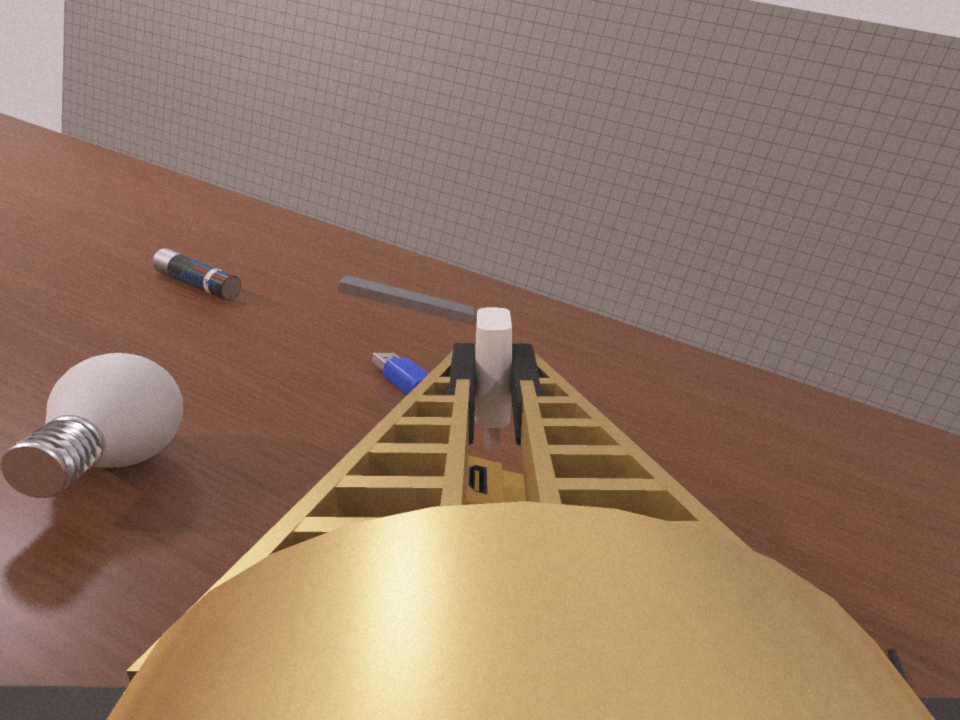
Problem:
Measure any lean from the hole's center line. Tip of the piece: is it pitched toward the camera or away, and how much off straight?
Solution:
Away, 6°
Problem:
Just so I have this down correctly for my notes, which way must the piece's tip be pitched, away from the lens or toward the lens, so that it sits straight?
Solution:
Toward
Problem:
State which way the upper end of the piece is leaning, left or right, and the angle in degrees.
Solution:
Left, 14 degrees
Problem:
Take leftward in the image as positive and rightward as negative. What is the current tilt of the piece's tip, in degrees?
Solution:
-14°
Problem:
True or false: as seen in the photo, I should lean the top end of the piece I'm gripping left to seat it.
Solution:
False
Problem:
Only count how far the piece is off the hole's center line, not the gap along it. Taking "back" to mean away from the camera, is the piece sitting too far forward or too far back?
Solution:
too far back
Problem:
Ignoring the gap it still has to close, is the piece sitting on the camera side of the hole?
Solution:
No
